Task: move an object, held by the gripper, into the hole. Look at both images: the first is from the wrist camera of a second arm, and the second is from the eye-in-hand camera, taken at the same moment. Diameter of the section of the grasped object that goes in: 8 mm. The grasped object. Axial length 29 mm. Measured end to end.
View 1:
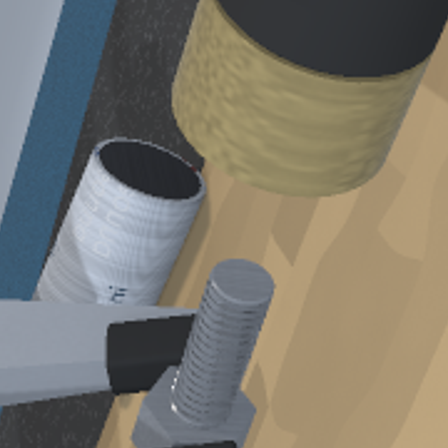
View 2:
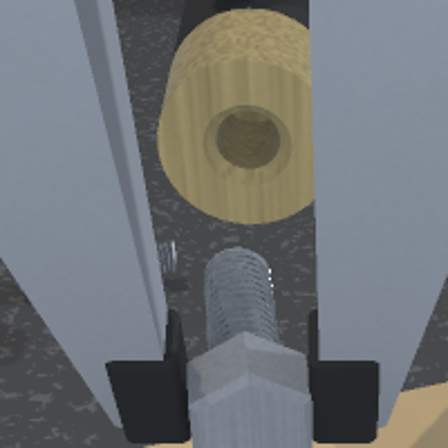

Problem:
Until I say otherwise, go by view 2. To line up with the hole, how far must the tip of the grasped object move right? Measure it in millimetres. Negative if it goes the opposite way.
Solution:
-0.4

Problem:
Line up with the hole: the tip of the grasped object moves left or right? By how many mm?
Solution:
0.4 mm left

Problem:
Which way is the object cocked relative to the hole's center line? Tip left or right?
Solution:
Left

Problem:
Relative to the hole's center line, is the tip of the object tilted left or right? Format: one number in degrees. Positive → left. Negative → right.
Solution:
6

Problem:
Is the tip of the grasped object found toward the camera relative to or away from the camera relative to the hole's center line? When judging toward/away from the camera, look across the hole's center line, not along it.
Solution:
Away

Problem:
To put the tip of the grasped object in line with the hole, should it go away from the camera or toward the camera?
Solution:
Toward
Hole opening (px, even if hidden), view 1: [283, 115]
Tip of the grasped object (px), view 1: [243, 279]
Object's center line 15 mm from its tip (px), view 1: [212, 369]
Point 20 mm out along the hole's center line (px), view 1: [235, 241]
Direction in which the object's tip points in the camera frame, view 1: [0.33, -0.82, -0.47]
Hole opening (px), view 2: [247, 146]
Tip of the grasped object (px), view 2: [237, 274]
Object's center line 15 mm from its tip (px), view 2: [244, 350]
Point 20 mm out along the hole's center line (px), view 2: [238, 227]
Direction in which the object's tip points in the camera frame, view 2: [-0.10, -0.67, 0.73]
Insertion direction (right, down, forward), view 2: [0.02, -0.68, 0.73]
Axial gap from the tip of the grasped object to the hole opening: 26.3 mm
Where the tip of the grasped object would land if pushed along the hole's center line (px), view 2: [248, 163]
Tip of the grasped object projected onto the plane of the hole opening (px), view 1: [305, 118]

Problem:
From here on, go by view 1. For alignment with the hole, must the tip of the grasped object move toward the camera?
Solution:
Yes

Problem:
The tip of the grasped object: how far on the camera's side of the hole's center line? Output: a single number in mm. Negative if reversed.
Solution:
-0.7

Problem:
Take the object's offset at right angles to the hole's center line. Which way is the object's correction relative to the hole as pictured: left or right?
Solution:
Left

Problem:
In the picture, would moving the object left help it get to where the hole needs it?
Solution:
Yes
